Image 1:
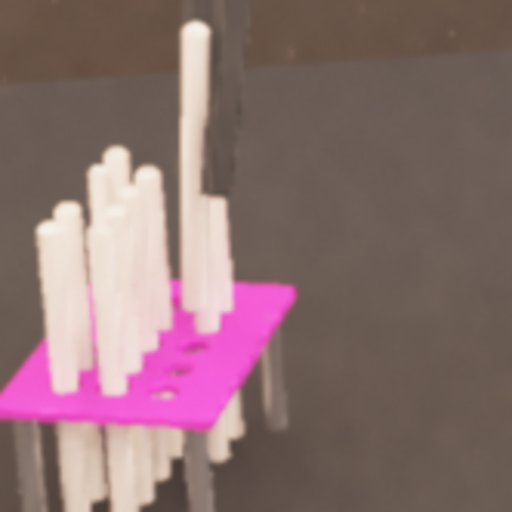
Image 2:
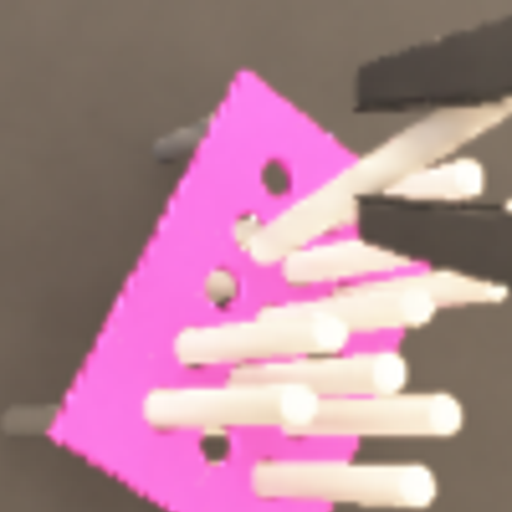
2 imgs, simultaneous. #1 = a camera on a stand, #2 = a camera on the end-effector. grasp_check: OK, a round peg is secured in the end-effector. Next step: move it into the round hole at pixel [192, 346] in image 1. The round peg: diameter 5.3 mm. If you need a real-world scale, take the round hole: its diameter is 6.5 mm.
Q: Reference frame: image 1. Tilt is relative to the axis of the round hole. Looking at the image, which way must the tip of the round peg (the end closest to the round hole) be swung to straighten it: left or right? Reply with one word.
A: right
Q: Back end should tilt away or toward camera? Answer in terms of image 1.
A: away
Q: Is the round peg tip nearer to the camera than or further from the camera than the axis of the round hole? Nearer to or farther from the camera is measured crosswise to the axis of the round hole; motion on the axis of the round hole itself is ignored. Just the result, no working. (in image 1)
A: nearer
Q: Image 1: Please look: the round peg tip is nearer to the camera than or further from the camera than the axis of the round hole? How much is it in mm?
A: nearer, 4.6 mm
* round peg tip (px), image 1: [194, 308]
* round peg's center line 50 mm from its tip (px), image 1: [195, 109]
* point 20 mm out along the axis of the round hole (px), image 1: [186, 261]
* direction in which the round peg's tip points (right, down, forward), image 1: [-0.02, 0.89, 0.46]
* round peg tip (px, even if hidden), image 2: [261, 250]
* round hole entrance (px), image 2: [225, 288]
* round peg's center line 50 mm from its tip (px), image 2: [466, 115]
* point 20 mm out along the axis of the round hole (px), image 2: [295, 274]
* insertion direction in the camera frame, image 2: [-0.51, 0.19, 0.84]
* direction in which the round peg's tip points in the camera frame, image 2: [-0.47, 0.39, 0.79]
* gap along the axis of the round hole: 11.0 mm
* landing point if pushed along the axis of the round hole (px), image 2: [224, 258]
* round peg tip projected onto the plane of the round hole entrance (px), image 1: [198, 354]
